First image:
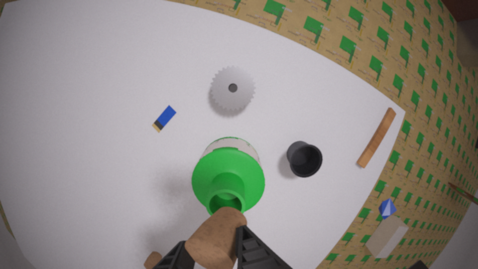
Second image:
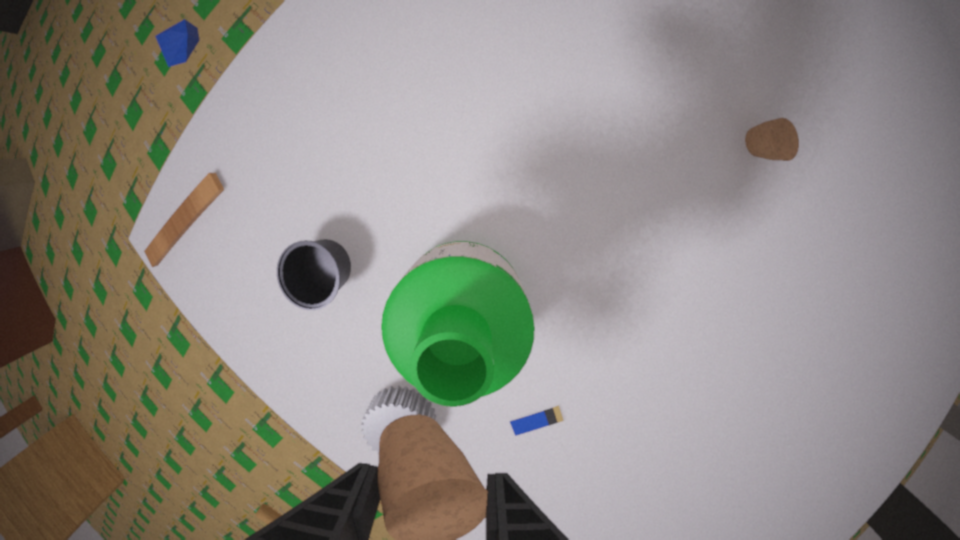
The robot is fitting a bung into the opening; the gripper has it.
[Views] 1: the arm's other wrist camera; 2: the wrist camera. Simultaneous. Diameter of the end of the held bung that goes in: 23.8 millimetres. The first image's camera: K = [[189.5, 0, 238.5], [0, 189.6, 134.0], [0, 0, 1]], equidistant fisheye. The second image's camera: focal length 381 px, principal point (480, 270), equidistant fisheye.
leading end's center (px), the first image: (231, 219)
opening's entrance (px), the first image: (225, 206)
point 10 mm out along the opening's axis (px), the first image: (224, 214)
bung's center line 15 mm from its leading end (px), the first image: (220, 237)
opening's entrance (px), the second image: (451, 371)
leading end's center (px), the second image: (411, 440)
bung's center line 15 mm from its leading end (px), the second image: (424, 475)
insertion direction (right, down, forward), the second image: [0.00, -0.21, 0.98]
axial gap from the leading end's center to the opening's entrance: 29.6 mm
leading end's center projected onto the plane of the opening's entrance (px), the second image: (424, 389)
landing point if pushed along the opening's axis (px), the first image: (233, 194)

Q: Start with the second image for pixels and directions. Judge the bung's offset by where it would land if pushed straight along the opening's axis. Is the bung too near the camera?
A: No

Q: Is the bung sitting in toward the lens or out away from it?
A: out

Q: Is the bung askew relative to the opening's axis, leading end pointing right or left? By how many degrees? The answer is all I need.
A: 21° left

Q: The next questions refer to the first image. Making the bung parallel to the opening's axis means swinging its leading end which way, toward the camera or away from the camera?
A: away

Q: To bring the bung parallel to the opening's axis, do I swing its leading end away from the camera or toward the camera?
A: away

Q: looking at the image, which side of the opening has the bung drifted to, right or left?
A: right

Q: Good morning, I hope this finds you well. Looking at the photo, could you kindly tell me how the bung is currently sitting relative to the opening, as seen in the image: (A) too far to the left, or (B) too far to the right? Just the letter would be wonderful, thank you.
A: B
